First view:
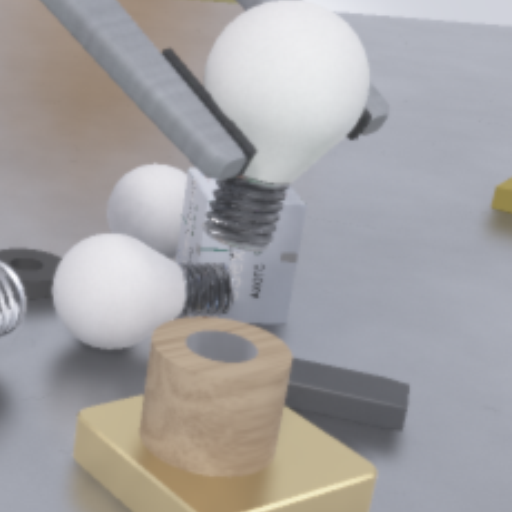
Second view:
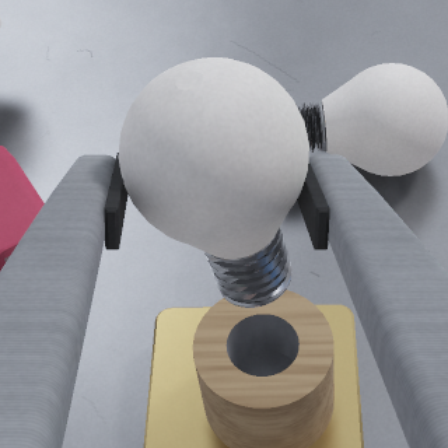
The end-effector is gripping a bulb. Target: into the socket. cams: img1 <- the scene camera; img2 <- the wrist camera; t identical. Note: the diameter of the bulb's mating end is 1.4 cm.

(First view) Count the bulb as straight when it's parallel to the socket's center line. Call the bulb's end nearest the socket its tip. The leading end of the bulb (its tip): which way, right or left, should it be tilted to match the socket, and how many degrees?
Right, 8°

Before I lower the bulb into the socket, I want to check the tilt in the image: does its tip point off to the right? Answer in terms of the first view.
No

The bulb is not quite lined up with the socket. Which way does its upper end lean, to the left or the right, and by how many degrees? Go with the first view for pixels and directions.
To the right, 8°

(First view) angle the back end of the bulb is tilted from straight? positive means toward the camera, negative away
-3°

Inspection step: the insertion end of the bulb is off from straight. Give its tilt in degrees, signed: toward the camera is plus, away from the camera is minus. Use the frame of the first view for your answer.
3°
